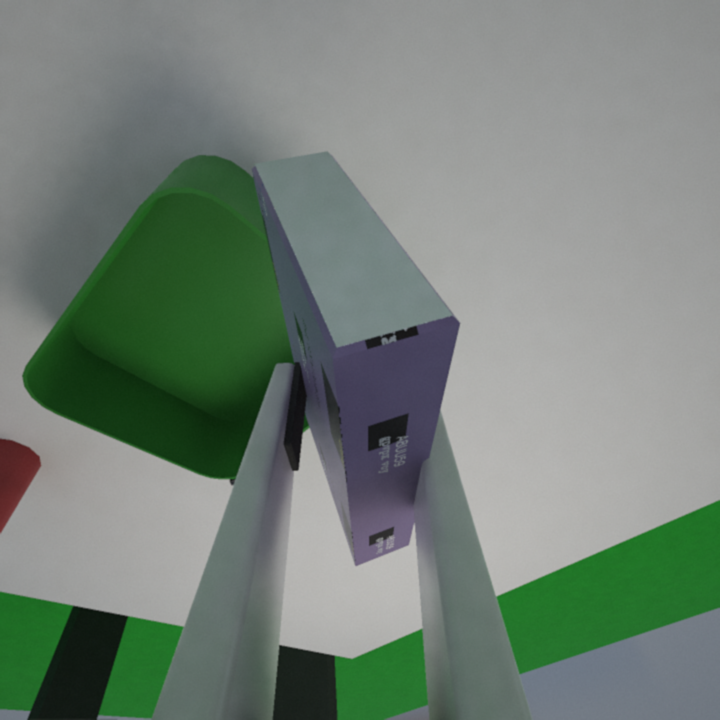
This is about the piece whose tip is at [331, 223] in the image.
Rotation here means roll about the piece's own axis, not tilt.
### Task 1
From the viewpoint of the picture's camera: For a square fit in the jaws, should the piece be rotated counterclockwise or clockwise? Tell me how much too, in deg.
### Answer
clockwise, 20°

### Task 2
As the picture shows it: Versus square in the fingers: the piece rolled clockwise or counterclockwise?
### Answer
counterclockwise

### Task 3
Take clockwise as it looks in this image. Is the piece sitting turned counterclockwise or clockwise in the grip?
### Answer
counterclockwise

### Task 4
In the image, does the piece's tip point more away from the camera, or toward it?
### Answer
toward

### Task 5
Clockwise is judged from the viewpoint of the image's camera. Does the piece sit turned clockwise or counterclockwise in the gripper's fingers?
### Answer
counterclockwise
